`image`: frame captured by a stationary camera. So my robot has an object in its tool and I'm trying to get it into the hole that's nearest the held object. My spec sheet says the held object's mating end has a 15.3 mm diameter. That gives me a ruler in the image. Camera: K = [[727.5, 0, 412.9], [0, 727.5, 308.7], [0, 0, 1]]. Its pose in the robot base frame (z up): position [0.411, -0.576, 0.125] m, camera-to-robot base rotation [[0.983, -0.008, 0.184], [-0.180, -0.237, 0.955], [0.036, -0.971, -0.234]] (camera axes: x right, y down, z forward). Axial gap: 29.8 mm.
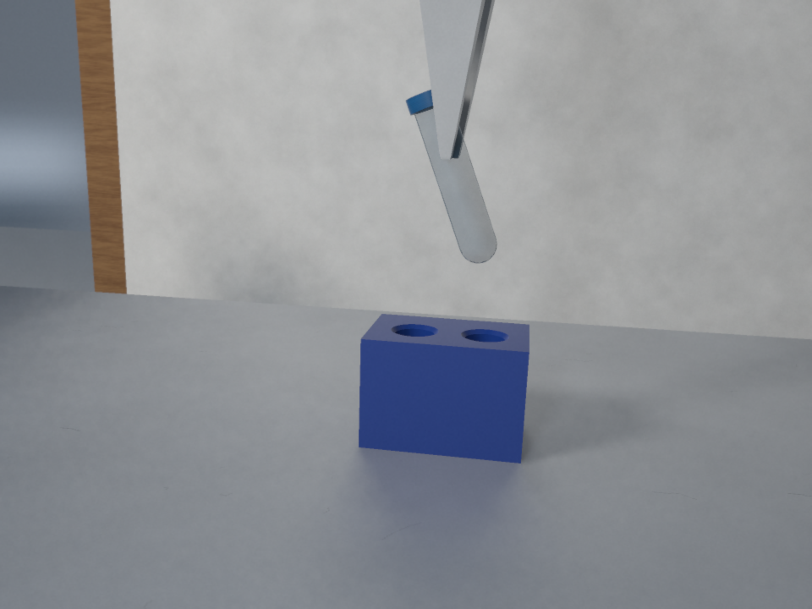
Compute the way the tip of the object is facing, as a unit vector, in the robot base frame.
[0.35, -0.10, -0.93]
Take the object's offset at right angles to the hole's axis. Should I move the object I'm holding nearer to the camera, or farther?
I should move it nearer.
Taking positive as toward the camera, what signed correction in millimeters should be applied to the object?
+3.7 mm
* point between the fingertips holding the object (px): (450, 158)
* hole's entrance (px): (485, 335)
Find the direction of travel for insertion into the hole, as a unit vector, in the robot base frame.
[0.00, 0.00, -1.00]
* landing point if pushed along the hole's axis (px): (479, 332)
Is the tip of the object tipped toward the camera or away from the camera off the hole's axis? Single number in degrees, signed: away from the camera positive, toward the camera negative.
0
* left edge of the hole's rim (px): (464, 334)
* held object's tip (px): (483, 261)
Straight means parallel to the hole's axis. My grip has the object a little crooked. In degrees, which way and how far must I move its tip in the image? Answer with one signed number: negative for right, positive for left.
21°
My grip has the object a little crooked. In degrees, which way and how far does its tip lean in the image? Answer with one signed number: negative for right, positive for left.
-21°
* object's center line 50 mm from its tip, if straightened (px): (491, 135)
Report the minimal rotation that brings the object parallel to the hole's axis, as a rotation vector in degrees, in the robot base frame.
[6, 20, 0]
